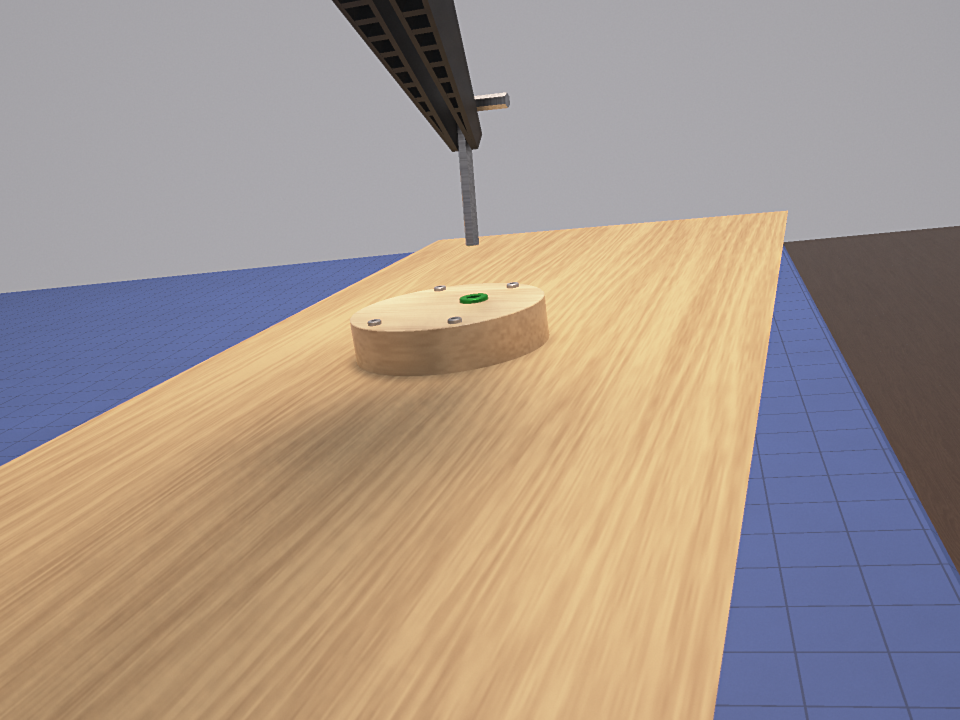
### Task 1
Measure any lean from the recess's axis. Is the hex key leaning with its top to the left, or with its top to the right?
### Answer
Top to the right
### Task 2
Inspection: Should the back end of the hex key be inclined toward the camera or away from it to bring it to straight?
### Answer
The back end should be inclined 5° toward the camera.
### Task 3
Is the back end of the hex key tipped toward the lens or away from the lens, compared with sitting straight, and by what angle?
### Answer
Away from the lens, 5°
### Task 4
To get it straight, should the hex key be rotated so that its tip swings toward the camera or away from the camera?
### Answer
Away from the camera
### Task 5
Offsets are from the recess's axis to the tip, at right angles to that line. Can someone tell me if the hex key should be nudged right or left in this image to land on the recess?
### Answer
It should be nudged left.
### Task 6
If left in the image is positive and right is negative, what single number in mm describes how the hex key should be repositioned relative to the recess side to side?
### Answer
+3 mm
